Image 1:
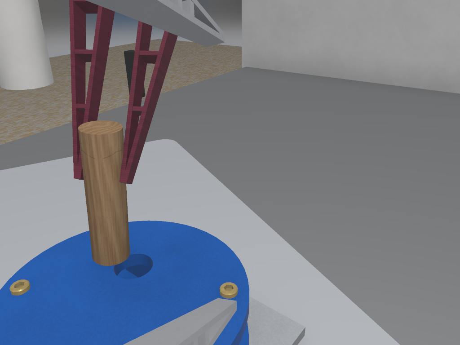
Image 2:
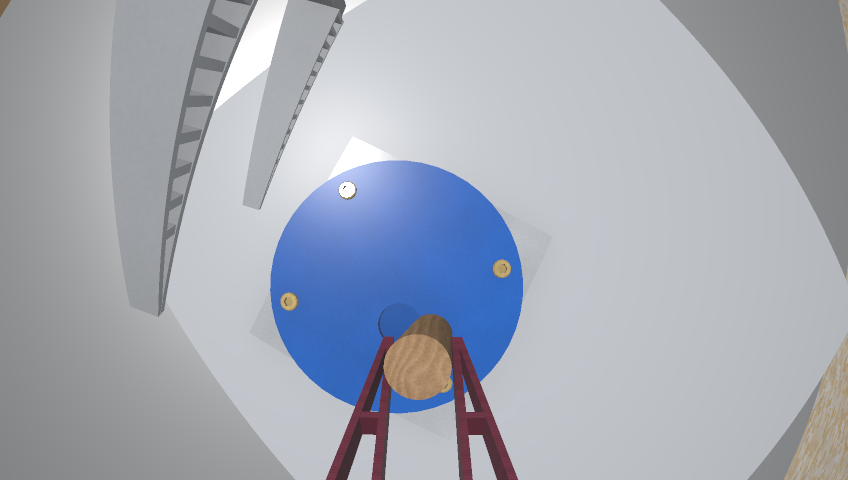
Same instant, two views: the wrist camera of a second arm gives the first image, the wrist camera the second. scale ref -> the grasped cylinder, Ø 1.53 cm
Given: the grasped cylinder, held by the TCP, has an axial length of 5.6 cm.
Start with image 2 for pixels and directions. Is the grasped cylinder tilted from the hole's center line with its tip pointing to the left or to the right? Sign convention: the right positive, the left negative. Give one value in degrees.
+4
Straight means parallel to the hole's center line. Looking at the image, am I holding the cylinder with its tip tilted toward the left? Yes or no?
No
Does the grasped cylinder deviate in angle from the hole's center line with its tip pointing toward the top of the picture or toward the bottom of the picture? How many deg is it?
up, 2 degrees
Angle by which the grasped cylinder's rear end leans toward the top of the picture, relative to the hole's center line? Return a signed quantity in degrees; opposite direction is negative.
-2
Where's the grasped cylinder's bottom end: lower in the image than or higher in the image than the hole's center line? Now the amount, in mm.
lower, 3.6 mm
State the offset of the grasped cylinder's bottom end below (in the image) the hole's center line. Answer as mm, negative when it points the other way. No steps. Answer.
+3.6
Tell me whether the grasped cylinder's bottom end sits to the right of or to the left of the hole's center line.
right
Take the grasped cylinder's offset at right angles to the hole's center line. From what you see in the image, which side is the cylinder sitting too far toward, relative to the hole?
The right
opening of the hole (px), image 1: (133, 265)
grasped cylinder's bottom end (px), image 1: (111, 254)
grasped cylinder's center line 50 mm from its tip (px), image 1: (102, 143)
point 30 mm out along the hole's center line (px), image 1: (123, 202)
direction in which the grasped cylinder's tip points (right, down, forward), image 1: [-0.06, 0.90, 0.43]
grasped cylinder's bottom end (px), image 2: (431, 335)
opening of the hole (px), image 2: (399, 324)
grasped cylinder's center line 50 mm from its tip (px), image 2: (419, 362)
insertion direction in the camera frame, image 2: [0.01, 0.11, 0.99]
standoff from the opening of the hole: 1.7 mm
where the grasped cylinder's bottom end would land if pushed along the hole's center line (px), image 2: (431, 334)
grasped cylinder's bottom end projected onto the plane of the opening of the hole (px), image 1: (111, 257)
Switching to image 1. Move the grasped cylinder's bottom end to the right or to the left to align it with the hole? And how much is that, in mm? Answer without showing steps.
right, 7.9 mm
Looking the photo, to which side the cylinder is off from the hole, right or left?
Left
